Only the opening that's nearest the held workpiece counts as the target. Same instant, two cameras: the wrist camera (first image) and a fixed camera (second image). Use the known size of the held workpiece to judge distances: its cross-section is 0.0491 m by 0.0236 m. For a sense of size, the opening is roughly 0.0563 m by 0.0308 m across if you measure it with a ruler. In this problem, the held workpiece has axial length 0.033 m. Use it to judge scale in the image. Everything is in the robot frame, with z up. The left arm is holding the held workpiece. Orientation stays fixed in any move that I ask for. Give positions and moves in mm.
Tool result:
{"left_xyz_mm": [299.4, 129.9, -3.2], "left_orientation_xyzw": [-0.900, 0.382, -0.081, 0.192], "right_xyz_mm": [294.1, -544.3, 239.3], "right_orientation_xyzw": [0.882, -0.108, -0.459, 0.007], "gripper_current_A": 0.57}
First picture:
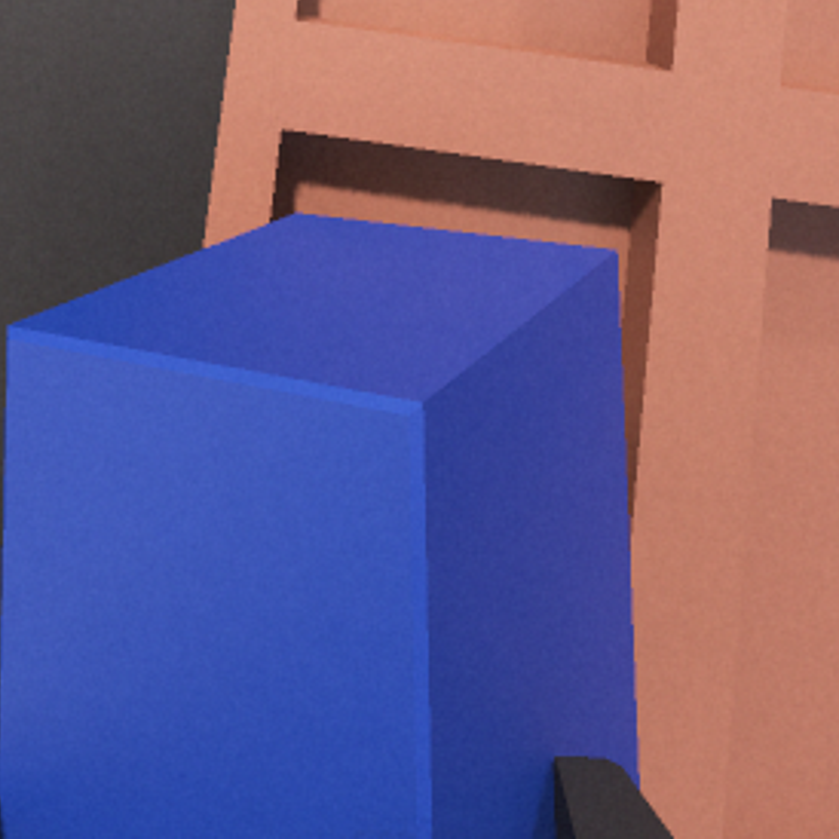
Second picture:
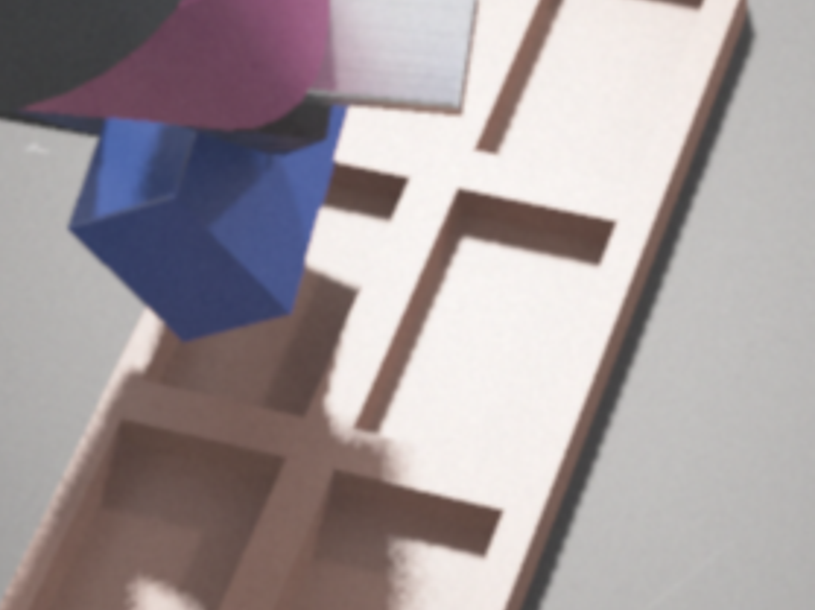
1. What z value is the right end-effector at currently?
239.3 mm
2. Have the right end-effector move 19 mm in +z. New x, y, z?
[294.1, -544.3, 258.3]
